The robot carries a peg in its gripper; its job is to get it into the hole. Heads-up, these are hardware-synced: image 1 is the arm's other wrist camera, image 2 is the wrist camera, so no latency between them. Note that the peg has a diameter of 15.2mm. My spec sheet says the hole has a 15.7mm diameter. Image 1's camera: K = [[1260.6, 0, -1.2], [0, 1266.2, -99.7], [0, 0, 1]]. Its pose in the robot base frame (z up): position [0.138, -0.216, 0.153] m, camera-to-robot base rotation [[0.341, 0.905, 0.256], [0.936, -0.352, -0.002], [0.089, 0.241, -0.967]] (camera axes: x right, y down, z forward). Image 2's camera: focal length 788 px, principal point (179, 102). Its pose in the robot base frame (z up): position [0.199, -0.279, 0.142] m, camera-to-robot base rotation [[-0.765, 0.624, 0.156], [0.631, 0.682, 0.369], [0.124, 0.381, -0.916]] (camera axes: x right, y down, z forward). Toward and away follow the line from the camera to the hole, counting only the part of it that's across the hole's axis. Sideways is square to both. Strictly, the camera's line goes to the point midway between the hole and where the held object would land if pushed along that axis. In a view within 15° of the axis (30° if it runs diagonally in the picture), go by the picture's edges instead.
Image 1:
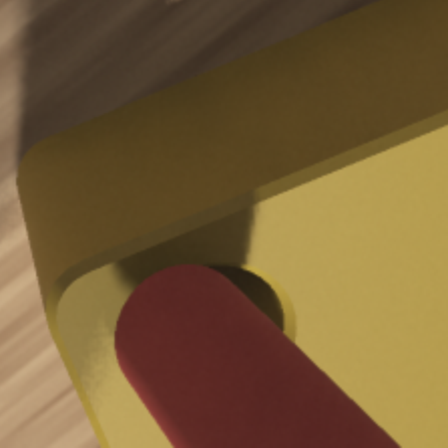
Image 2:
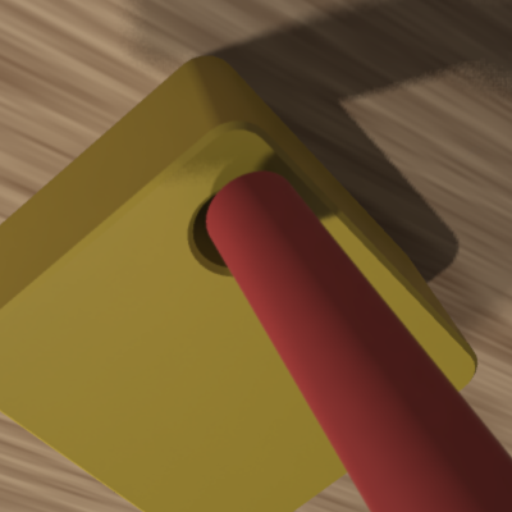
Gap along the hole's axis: 3.5 mm
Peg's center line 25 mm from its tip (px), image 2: (324, 317)
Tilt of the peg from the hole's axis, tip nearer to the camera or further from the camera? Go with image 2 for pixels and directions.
Nearer
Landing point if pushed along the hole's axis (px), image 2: (247, 201)
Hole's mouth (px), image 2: (240, 231)
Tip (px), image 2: (251, 212)
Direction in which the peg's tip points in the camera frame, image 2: [-0.30, -0.43, 0.85]
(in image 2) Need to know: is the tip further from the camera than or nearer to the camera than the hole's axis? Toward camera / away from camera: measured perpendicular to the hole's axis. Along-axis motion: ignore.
Nearer
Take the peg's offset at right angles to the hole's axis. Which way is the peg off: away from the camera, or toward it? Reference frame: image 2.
toward
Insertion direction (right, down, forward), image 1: [-0.09, -0.24, 0.97]
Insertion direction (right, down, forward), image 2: [-0.12, -0.38, 0.92]
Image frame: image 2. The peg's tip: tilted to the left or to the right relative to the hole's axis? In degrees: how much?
8 deg left
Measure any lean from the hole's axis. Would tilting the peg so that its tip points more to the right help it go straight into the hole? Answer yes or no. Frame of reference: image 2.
yes
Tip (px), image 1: (182, 333)
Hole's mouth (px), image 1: (218, 334)
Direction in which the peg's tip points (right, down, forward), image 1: [-0.22, -0.09, 0.97]
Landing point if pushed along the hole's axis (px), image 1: (174, 315)
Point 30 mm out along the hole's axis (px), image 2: (286, 354)
